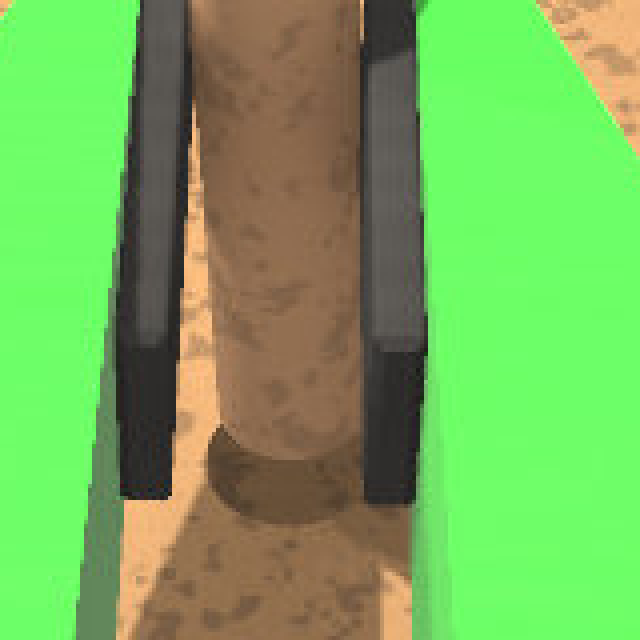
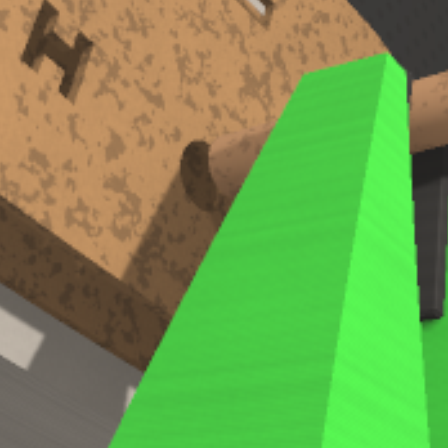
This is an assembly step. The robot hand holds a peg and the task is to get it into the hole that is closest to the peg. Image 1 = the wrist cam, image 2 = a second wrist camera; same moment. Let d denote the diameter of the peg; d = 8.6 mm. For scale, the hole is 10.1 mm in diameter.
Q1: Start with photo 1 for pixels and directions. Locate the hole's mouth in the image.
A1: [290, 458]

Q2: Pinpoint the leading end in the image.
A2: [292, 403]

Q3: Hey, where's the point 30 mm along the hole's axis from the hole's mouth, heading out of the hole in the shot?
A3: [271, 75]

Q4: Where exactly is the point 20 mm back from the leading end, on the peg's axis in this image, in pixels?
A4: [280, 150]

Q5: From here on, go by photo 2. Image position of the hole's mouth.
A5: [204, 176]

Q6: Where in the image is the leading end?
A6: [229, 166]

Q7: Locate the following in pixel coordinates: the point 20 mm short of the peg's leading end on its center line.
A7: [348, 134]

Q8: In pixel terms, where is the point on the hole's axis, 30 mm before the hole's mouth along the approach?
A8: [385, 127]

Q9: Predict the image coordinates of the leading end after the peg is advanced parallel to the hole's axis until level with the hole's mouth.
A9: [206, 172]

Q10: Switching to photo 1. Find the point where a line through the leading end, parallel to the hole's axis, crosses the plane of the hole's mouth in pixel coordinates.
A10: [294, 450]

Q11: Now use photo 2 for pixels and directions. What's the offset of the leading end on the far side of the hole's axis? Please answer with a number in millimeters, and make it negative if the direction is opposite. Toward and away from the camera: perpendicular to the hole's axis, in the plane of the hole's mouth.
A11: +0.6
